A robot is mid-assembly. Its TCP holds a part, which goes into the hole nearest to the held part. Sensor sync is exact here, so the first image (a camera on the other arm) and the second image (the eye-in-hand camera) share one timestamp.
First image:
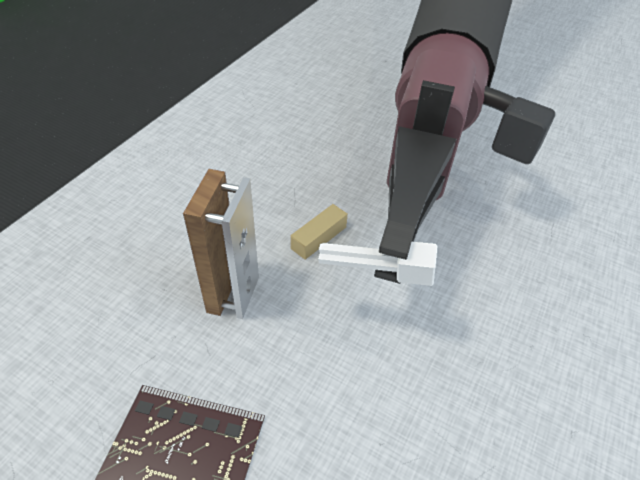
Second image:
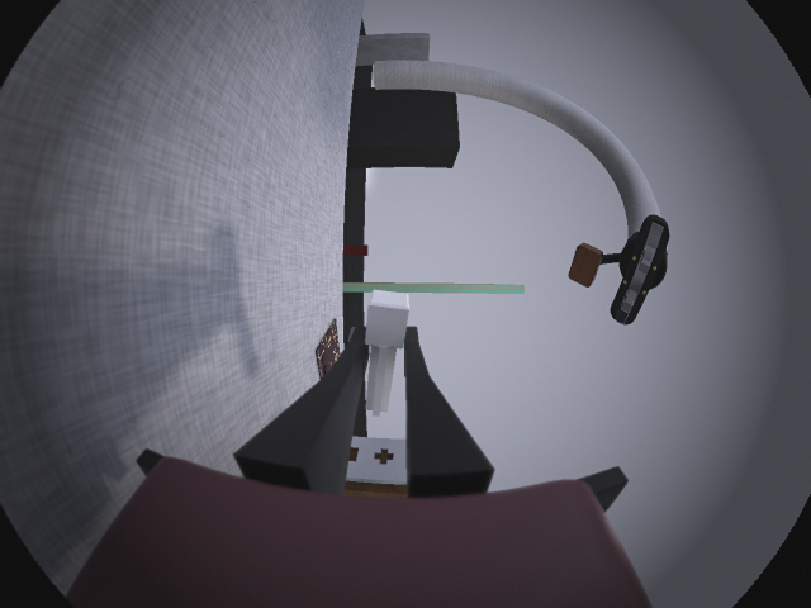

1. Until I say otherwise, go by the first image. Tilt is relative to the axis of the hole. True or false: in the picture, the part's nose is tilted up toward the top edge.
False
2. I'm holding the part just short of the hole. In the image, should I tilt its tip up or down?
Up
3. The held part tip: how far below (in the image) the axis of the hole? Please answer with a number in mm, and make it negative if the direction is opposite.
-0.4
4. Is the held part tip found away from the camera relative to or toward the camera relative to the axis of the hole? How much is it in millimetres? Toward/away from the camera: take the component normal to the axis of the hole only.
away, 2.4 mm
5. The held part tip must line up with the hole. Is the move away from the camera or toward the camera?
toward
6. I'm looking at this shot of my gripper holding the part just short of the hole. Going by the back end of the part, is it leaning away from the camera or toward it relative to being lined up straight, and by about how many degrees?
Toward the camera, 6°
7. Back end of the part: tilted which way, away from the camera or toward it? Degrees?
Toward the camera, 6°
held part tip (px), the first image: (320, 253)
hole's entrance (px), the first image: (243, 238)
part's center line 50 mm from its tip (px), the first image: (403, 261)
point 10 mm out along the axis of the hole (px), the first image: (259, 241)
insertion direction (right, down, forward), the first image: [-0.97, -0.19, 0.12]
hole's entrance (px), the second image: (383, 456)
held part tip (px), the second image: (376, 408)
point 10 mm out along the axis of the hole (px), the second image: (383, 447)
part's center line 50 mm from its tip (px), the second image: (385, 333)
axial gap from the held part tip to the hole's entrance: 48.4 mm
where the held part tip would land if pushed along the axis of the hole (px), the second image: (381, 458)
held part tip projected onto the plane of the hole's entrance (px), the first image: (244, 237)
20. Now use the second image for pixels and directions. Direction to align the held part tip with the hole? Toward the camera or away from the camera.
away
